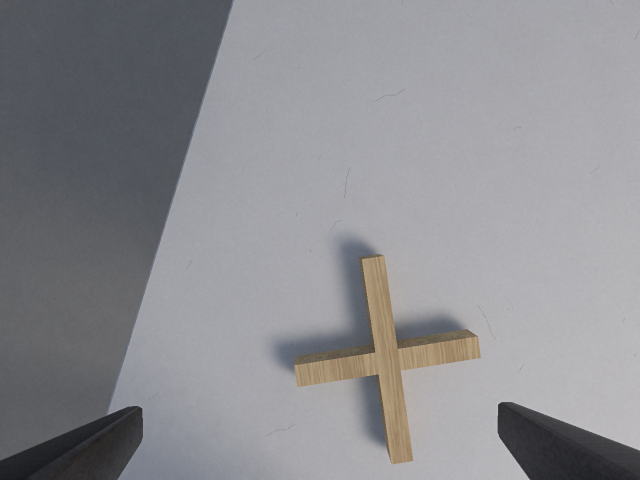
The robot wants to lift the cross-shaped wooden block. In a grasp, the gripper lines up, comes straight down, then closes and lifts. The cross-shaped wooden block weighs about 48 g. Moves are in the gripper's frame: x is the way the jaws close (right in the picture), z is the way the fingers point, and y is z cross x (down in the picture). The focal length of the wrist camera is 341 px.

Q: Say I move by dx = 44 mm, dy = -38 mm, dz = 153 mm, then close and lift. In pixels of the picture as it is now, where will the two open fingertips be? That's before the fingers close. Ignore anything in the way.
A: (303, 253) and (446, 253)

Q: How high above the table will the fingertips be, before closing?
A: 10 mm

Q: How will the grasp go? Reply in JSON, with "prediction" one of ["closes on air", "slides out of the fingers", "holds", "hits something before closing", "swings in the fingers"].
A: {"prediction": "holds"}

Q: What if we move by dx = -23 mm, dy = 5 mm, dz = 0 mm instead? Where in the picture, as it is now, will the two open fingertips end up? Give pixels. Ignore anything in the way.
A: (65, 438) and (423, 433)

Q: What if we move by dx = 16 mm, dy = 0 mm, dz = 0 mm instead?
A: (196, 422) and (549, 417)

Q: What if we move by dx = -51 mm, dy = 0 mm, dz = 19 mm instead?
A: (22, 393) and (329, 390)
